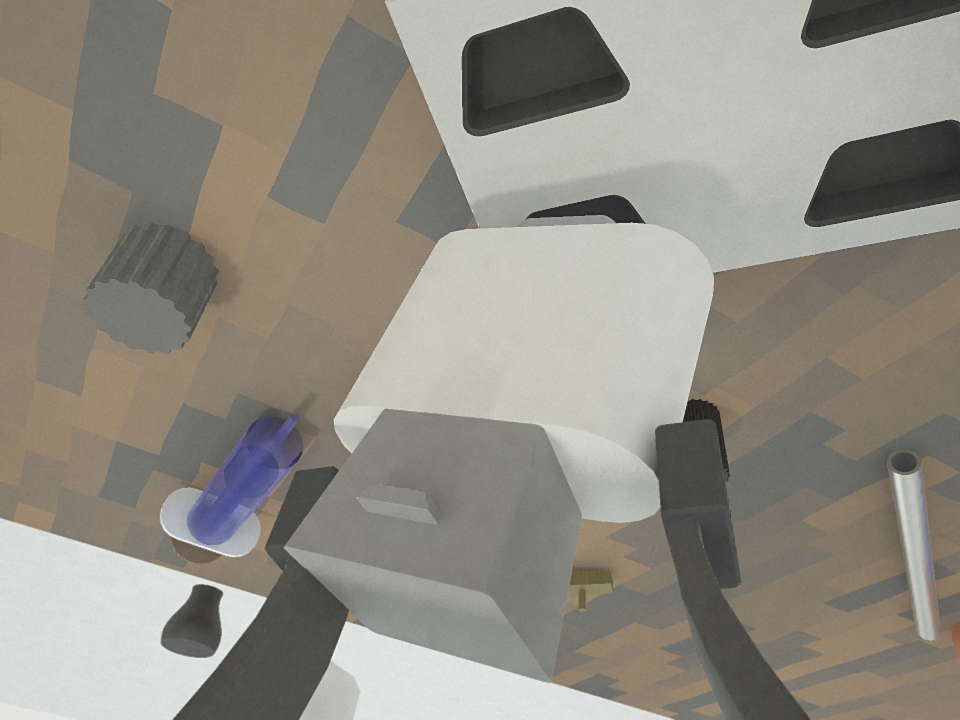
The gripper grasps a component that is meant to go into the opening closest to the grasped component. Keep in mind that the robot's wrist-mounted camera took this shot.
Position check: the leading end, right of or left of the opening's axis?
left

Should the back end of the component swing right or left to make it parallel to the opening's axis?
right

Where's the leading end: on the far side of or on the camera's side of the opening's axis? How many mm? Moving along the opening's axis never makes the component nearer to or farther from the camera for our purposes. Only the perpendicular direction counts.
camera's side, 5.9 mm

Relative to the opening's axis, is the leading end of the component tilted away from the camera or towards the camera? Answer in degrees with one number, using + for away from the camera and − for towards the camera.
-2.9

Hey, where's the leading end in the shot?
(574, 248)

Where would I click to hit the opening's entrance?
(582, 238)

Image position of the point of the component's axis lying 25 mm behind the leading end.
(536, 337)

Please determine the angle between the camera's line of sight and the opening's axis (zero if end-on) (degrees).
38.4°

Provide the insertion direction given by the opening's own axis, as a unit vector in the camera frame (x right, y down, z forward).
[0.09, -0.74, 0.66]

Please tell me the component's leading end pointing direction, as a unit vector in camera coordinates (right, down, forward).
[0.35, -0.75, 0.56]

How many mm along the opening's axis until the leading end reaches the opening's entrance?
10.5 mm

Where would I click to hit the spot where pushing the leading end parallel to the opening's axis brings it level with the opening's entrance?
(574, 216)

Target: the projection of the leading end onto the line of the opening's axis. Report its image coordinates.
(582, 270)
